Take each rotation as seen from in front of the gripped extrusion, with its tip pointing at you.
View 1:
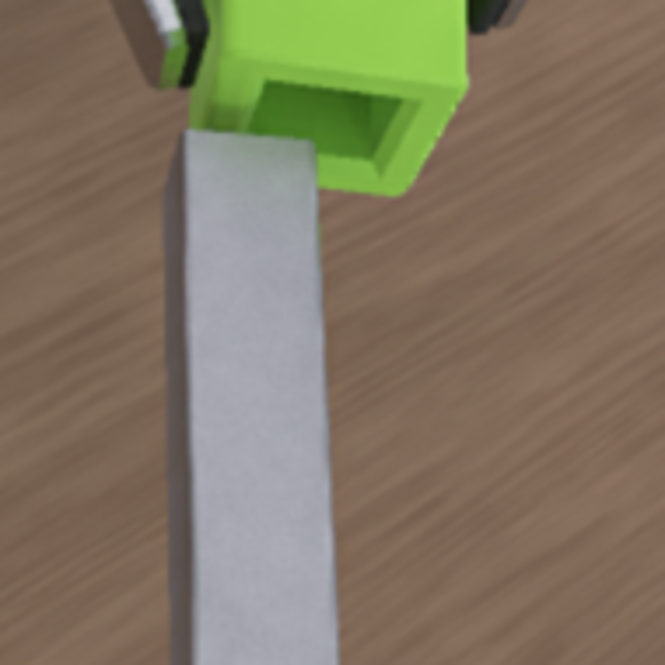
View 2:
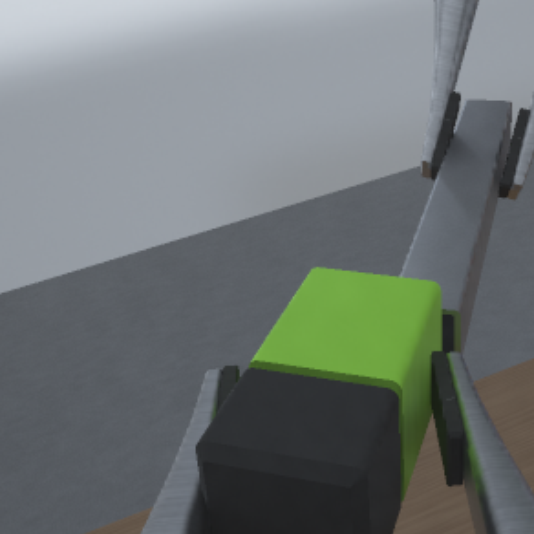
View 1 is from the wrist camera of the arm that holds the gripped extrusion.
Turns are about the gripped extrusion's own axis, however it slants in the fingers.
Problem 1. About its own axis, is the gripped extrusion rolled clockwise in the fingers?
no
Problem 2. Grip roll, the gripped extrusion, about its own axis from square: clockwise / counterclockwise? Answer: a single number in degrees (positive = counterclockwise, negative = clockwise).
11.7
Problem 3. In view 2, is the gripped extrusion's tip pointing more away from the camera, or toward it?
toward
